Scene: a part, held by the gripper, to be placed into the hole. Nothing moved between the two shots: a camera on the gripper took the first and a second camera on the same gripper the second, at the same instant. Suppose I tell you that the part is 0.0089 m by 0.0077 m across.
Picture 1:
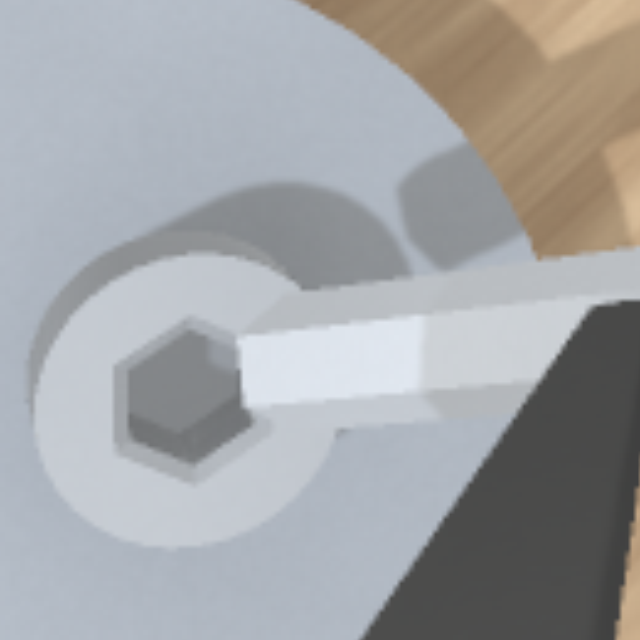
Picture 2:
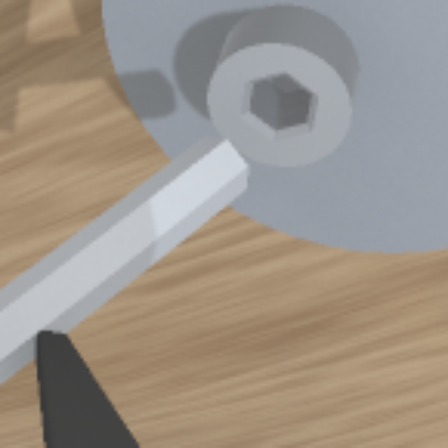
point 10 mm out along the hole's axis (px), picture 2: (266, 150)
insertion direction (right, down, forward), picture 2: [0.32, -0.56, 0.76]
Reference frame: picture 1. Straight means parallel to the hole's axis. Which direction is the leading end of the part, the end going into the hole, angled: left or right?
left
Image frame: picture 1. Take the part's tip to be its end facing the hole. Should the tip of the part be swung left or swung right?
It should be swung right.
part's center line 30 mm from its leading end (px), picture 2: (58, 292)
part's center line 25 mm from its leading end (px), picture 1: (554, 334)
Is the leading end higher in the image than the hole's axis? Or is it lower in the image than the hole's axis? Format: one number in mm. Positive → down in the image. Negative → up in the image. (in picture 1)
-3.9
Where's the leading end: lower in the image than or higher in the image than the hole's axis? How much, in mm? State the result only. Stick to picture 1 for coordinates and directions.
higher, 3.9 mm
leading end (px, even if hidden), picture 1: (284, 363)
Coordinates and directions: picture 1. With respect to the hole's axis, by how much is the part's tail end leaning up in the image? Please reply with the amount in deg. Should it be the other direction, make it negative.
11
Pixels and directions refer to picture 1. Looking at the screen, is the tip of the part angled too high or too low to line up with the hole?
Too low
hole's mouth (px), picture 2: (278, 107)
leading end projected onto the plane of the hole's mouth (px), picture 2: (241, 122)
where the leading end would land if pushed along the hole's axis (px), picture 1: (266, 337)
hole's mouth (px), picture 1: (193, 400)
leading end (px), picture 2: (228, 160)
